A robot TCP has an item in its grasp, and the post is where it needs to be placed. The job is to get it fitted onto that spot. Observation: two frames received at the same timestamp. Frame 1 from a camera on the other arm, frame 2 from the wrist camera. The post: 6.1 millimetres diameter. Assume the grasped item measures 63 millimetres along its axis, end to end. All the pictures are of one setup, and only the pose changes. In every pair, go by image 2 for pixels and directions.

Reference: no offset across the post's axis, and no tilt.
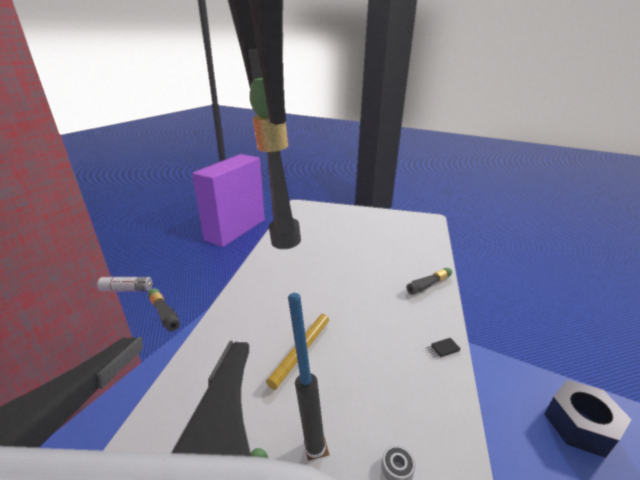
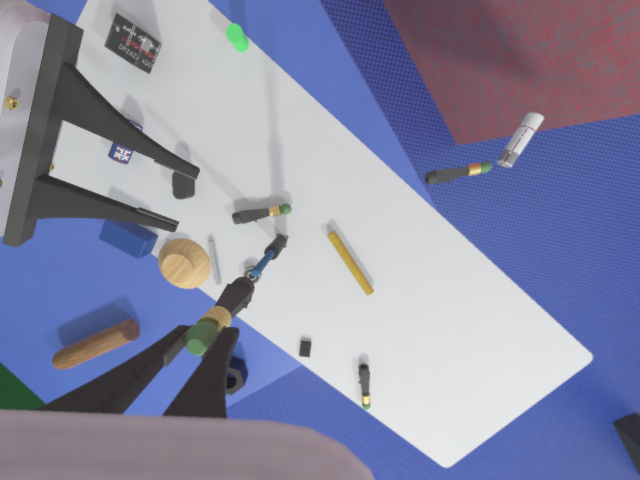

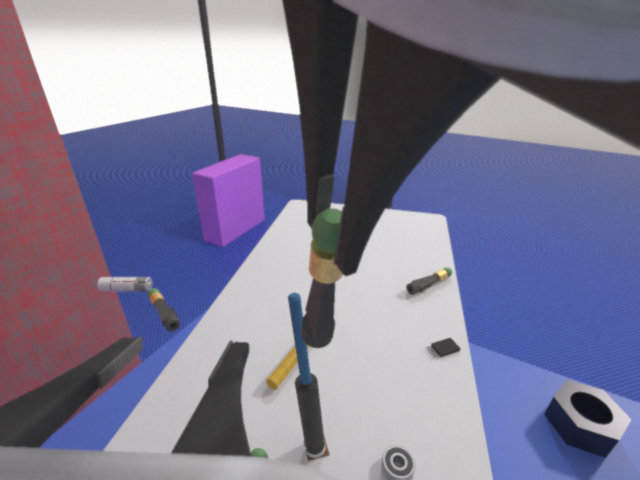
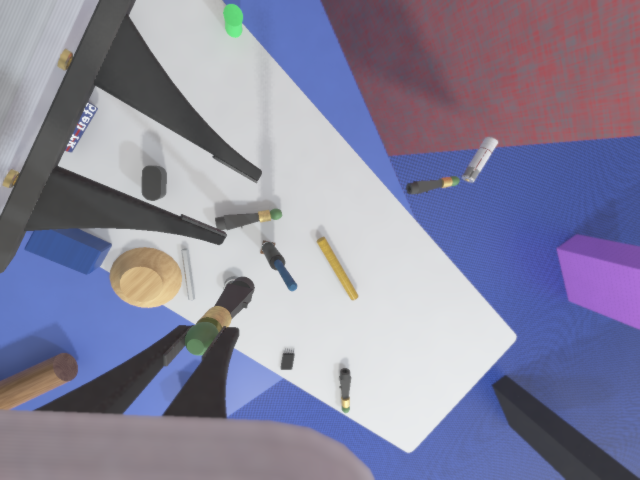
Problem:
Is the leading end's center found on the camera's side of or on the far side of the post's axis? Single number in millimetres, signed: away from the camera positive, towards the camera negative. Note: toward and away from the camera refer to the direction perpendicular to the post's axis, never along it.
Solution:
-11.9
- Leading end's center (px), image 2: [243, 287]
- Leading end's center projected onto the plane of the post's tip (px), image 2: [243, 286]
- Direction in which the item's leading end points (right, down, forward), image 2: [0.01, -0.19, 0.98]
